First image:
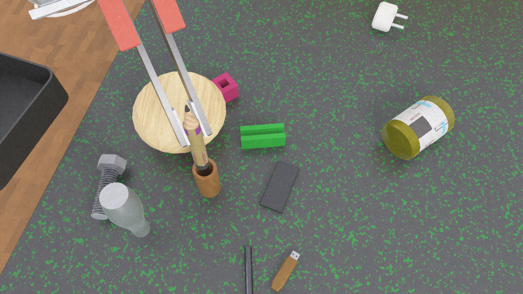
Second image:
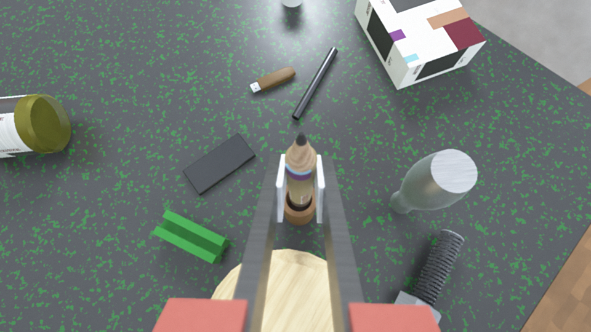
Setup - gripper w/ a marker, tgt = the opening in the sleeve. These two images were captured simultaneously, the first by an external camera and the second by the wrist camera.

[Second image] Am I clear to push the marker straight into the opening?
Yes. It's lined up and straight, so slide it straight in.
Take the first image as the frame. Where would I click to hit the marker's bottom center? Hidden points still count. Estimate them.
(202, 164)
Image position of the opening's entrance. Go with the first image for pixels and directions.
(204, 168)
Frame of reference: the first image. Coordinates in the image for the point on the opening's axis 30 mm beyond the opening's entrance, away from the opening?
(200, 153)
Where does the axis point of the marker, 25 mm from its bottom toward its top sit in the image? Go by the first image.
(198, 151)
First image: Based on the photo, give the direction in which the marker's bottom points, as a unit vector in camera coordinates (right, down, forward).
[0.00, 0.48, 0.88]
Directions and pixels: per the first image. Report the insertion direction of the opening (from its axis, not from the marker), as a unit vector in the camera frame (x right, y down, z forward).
[0.00, 0.48, 0.88]
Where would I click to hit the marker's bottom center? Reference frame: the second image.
(300, 196)
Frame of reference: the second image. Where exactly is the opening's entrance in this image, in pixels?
(299, 198)
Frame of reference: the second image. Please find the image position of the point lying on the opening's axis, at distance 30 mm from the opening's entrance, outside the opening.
(299, 186)
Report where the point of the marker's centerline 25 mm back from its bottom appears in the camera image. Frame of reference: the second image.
(300, 186)
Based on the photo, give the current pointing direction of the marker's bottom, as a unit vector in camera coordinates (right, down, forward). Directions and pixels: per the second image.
[0.01, 0.30, 0.95]
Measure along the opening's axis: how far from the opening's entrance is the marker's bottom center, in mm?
8 mm
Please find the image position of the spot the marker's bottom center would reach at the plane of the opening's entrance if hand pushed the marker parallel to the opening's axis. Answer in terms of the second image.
(300, 199)
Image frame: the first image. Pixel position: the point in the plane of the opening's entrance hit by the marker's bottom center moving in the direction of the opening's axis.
(203, 168)
